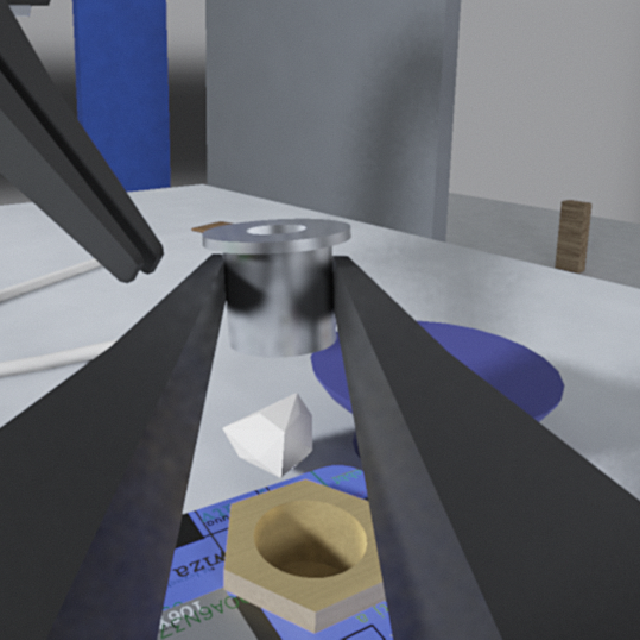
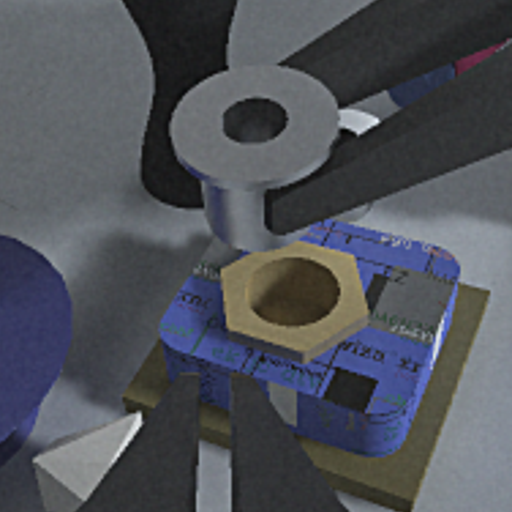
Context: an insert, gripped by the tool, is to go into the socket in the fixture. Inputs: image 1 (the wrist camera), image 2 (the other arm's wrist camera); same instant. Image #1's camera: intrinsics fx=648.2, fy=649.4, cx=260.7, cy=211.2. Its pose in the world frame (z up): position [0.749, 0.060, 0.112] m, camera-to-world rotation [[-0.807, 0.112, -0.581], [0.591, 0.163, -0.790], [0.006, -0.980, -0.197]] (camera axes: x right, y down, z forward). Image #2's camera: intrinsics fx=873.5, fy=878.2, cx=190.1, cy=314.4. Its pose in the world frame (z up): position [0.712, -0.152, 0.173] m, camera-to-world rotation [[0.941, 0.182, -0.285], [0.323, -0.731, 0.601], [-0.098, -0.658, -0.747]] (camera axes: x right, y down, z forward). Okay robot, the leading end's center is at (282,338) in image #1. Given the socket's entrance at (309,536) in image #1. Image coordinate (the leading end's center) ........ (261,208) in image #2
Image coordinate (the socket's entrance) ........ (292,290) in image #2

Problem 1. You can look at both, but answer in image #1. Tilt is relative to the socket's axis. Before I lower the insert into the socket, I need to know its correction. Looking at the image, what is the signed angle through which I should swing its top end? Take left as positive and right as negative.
-4.1°
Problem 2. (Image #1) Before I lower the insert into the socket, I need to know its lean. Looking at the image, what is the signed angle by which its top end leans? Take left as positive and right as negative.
4.1°
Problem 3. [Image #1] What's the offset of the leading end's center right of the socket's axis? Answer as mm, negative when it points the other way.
-6
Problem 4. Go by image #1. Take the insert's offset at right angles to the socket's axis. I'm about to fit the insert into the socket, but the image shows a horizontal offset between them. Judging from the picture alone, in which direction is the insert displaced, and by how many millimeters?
Left, 6 mm.
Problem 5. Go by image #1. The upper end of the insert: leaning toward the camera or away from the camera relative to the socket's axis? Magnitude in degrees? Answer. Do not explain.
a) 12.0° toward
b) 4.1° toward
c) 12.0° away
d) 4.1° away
d
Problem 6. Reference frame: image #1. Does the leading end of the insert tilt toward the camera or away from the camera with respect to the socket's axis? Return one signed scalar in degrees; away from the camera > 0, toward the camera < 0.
-4.1
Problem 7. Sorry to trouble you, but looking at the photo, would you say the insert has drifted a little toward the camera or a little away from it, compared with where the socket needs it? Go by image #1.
away
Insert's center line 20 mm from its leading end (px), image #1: (276,238)
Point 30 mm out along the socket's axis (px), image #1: (313,389)
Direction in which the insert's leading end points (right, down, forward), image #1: [0.06, 0.99, 0.12]
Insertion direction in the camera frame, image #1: [-0.01, 0.98, 0.20]
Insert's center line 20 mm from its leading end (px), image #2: (254,128)
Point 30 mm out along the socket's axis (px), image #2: (290,188)
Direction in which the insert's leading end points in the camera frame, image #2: [0.12, 0.58, 0.81]
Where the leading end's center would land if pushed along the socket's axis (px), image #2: (267,328)
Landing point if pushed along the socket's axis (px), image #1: (280,498)
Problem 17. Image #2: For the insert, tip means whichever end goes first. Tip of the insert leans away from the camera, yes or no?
Yes
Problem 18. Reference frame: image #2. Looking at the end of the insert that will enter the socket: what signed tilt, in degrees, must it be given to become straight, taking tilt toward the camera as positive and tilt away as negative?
5.7°
